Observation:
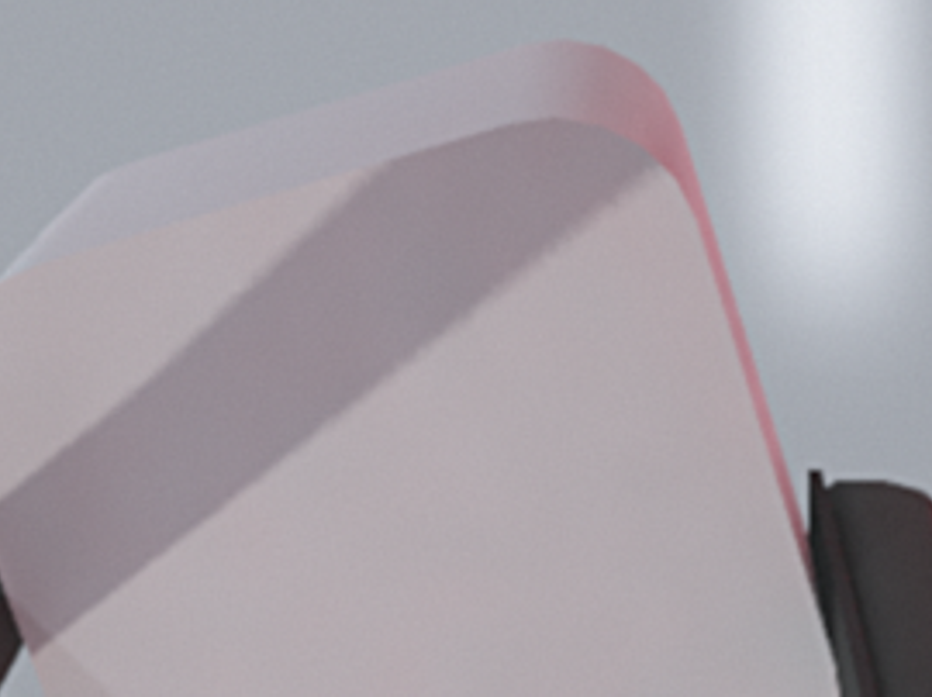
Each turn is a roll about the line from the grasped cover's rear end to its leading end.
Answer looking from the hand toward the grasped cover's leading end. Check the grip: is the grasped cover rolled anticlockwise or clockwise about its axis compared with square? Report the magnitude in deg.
17 deg anticlockwise
